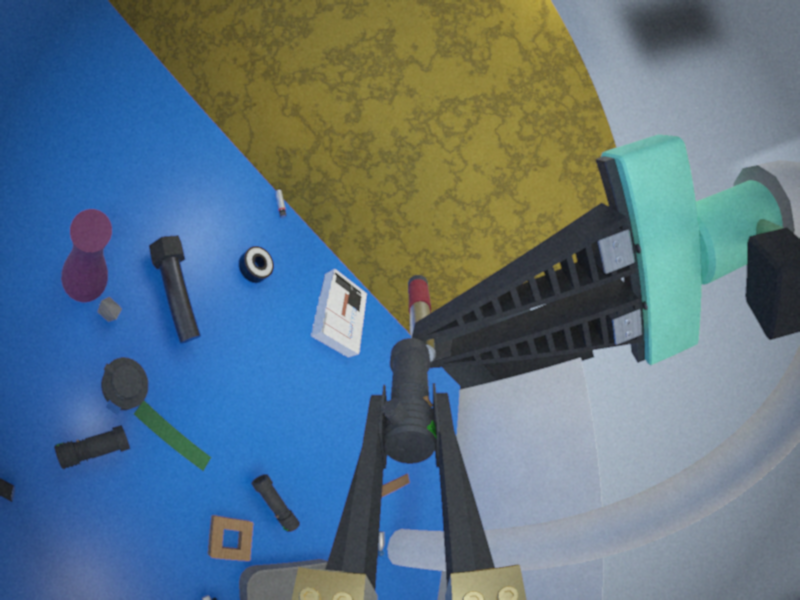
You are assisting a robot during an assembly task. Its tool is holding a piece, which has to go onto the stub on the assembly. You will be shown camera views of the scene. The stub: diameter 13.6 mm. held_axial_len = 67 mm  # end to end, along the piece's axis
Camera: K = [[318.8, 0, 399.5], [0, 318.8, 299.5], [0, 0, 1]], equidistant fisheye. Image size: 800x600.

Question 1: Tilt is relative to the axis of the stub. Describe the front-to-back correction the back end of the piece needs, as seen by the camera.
Leaning away from the camera
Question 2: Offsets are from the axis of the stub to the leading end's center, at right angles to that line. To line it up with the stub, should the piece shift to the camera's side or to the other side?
the other side
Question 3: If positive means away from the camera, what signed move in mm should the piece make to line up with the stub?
+3 mm
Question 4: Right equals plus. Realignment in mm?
7 mm
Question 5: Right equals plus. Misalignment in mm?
-7 mm
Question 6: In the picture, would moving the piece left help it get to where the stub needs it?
No
